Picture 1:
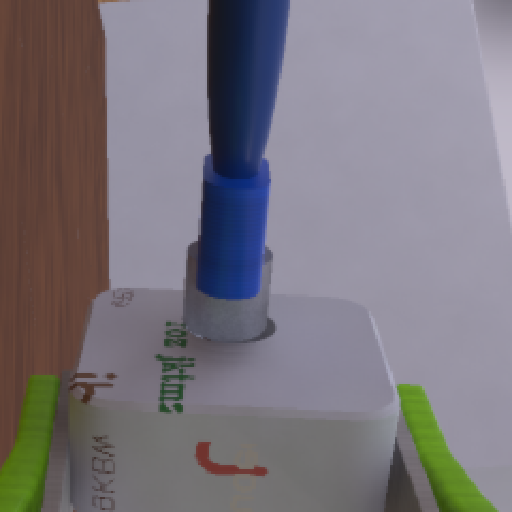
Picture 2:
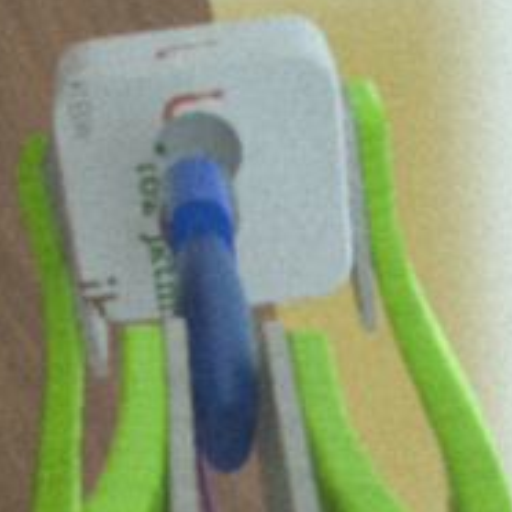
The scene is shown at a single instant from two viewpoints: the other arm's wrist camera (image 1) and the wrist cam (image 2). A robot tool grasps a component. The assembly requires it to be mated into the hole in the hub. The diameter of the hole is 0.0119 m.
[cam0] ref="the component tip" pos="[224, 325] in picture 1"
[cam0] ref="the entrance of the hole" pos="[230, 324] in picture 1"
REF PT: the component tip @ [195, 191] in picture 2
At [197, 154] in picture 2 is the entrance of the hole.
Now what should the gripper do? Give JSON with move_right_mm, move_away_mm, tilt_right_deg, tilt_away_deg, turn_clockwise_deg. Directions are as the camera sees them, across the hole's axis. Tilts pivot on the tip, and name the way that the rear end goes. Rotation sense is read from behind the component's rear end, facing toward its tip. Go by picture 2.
{"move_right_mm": 0.7, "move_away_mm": -4.4, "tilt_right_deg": -1, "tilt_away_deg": 0, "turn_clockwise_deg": 0}
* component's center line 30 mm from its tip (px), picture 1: [243, 78]
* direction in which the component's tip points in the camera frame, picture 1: [-0.06, 0.87, 0.49]
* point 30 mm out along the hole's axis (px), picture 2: [207, 254]
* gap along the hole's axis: 1.8 mm
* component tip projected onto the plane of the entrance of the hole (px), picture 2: [195, 186]
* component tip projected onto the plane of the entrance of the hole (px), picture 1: [223, 338]
